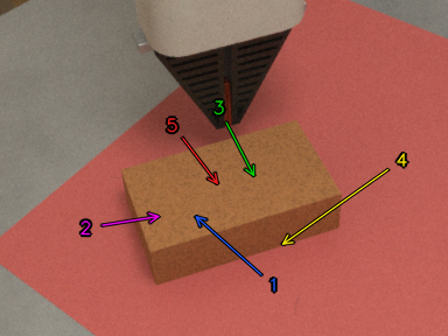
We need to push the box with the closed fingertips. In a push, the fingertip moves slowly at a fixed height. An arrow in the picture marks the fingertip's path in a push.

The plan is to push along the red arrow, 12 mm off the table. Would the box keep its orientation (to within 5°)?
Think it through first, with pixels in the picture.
The push goes from (182, 137) to (217, 183).
In the picture, it goes mostly down.
The center of mass is at (229, 198).
The push's line passes through the center of mass.
Pushing down, through the center of mass, slides it with almost no turn.
Answer: Yes
